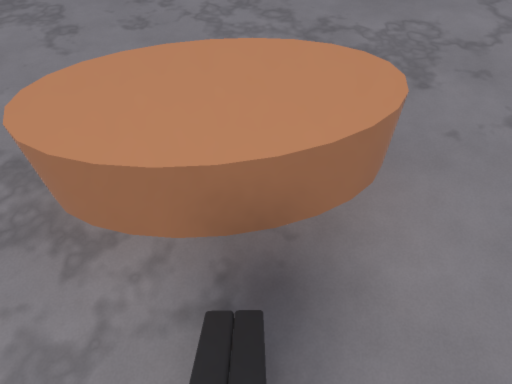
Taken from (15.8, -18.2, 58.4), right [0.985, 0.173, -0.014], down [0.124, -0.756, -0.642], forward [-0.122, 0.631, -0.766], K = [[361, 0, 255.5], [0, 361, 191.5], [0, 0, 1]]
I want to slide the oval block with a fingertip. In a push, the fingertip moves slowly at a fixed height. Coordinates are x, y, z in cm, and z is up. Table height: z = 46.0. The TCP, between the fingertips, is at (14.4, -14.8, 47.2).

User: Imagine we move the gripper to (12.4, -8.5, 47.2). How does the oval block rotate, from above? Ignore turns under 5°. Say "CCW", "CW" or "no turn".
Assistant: no turn

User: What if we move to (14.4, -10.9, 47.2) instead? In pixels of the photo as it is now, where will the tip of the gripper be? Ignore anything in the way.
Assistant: (257, 235)

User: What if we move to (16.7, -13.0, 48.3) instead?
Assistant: (318, 282)
